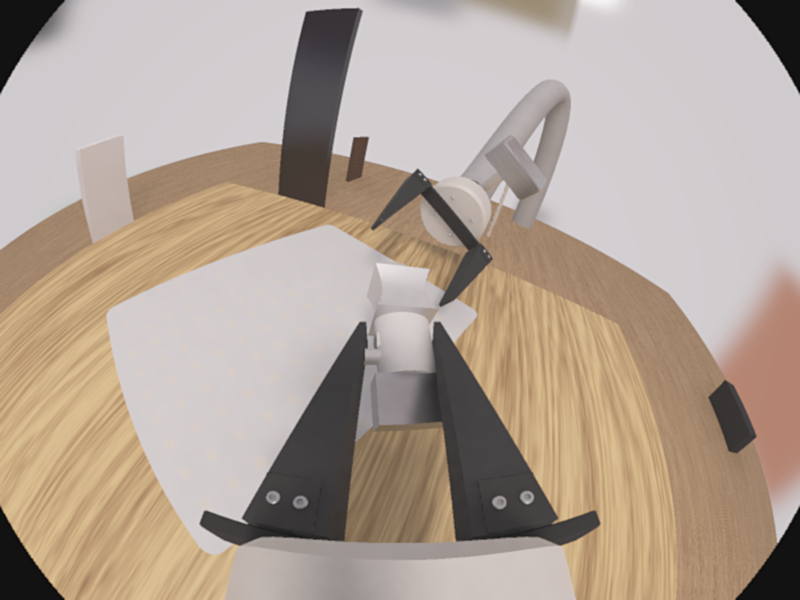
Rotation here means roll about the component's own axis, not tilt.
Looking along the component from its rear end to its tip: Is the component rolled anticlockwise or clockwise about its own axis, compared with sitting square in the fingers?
clockwise
